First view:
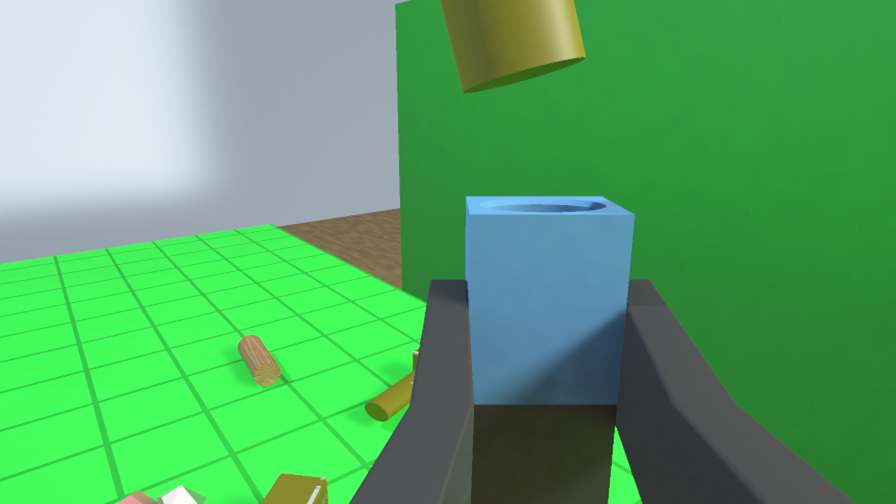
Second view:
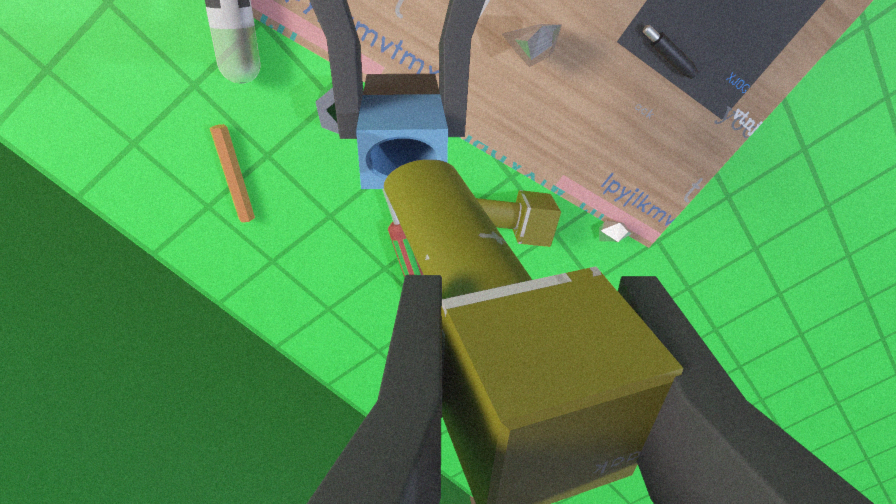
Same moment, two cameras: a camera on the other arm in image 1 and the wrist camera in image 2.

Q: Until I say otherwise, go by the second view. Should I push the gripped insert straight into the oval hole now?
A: No. Tilt the gripped insert's rear end 15° left and 7° to the near side, pivoting on its tip. Shift the gripped insert 4.7 mm left and 3.1 mm to the far side. Then push it straight in.

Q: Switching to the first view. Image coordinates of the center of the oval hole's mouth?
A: [542, 204]

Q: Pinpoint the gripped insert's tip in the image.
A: [523, 75]

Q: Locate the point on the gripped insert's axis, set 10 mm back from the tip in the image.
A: [509, 13]

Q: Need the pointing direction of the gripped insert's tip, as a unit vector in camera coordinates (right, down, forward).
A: [0.25, 0.96, 0.15]

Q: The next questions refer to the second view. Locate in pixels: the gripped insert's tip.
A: [421, 181]

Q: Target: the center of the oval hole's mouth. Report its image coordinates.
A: [403, 159]

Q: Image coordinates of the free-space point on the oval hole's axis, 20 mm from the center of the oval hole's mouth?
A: [404, 189]

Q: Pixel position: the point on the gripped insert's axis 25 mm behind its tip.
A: [452, 235]

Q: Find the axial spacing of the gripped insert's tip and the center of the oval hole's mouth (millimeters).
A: 21.8 mm

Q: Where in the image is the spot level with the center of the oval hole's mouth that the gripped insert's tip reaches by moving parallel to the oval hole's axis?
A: [418, 149]

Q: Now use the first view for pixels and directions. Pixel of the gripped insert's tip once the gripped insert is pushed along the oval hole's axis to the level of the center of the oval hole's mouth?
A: [518, 207]

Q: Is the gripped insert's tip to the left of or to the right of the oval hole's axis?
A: left

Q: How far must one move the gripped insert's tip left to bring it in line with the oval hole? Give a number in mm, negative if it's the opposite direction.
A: -4.0

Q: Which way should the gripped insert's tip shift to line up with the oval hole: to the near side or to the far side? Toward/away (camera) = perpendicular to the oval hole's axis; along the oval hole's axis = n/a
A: far side

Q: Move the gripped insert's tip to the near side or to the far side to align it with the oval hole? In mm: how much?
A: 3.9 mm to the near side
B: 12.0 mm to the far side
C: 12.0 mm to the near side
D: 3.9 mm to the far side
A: D
